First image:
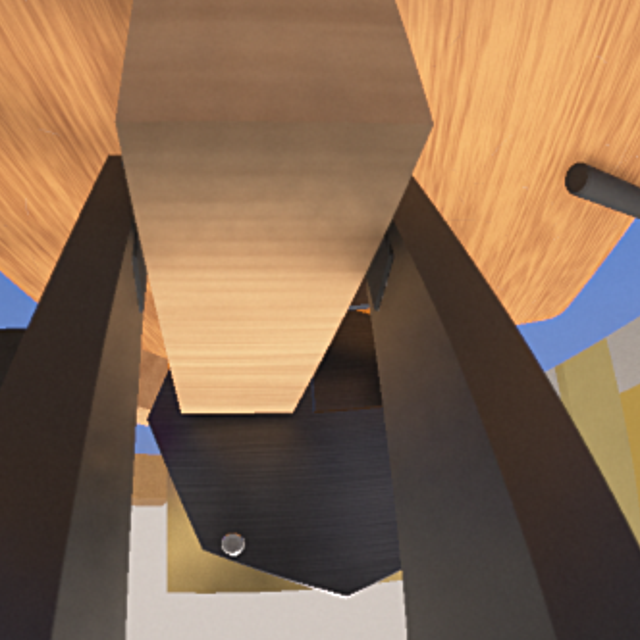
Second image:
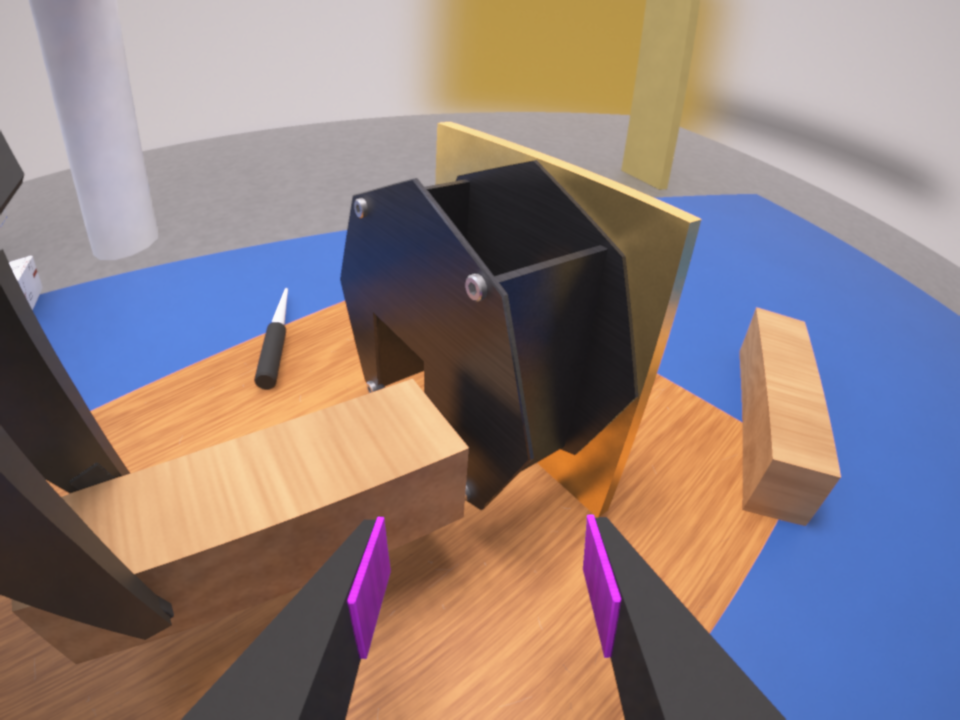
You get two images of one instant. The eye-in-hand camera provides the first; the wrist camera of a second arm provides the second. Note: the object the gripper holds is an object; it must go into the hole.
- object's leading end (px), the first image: (236, 360)
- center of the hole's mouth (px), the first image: (363, 355)
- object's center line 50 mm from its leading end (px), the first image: (243, 298)
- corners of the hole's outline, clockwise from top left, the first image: (307, 311), (406, 304), (420, 400), (315, 410)
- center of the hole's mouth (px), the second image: (398, 374)
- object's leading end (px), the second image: (438, 449)
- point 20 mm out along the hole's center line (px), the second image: (350, 393)
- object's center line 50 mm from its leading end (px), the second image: (289, 506)
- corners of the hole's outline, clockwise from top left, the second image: (374, 315), (422, 361), (422, 434), (378, 385)
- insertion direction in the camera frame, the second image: [0.79, -0.31, 0.53]
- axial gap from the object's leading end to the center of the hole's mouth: 9.7 mm
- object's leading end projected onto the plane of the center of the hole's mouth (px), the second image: (462, 437)
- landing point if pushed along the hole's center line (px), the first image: (237, 369)
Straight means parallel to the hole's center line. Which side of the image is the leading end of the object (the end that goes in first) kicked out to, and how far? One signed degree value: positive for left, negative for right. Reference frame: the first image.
4°
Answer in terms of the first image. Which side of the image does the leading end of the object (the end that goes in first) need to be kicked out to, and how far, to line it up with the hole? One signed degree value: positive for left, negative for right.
-4°
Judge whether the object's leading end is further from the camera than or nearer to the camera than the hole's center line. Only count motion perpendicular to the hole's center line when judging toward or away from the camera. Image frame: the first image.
nearer
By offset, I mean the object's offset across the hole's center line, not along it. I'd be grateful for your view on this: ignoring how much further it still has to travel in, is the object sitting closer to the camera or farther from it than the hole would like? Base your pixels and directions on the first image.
closer
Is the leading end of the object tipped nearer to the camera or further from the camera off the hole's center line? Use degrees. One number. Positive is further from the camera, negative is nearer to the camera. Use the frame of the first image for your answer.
-2
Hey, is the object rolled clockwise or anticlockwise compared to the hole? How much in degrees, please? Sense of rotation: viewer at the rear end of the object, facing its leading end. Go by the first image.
clockwise, 1°
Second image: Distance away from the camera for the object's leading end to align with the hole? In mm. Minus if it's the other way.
30.0
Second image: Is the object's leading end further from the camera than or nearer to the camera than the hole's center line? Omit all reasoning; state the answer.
nearer
